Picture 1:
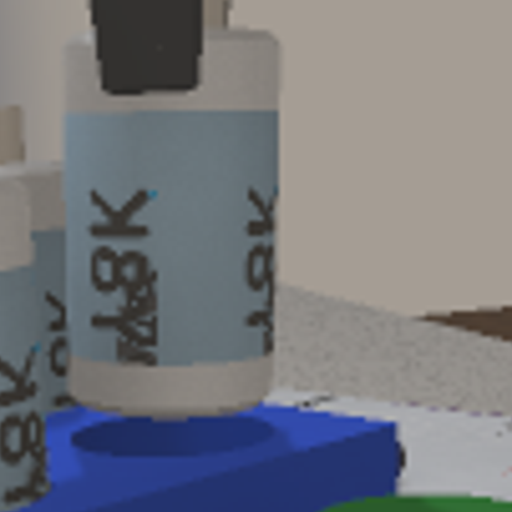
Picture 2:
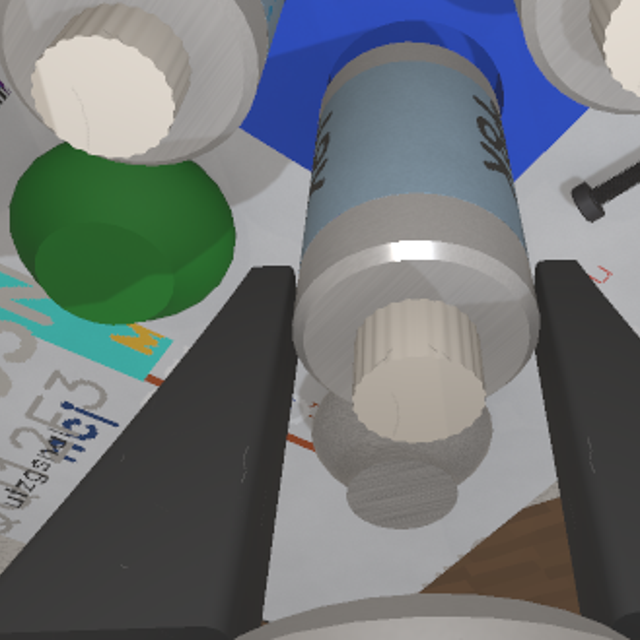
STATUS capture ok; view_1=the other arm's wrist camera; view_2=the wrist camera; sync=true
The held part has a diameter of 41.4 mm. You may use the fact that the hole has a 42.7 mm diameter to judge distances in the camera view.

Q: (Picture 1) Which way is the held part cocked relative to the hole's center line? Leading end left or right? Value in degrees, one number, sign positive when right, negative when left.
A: -3
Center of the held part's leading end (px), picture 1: [170, 400]
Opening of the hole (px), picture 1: [172, 433]
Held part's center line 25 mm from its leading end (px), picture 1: [170, 276]
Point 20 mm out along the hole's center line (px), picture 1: [168, 337]
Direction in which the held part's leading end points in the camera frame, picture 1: [0.01, 0.95, 0.32]
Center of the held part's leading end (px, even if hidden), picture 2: [409, 118]
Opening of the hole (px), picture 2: [415, 103]
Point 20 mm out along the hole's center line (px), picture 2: [416, 146]
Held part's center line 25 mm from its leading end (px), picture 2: [411, 181]
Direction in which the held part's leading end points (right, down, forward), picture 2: [-0.05, -0.59, 0.80]
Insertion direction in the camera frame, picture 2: [-0.04, -0.56, 0.83]
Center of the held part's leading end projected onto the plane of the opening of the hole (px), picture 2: [409, 103]
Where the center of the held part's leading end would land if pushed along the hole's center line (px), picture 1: [171, 435]

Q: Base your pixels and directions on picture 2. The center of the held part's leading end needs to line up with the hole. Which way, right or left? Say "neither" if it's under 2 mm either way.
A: neither
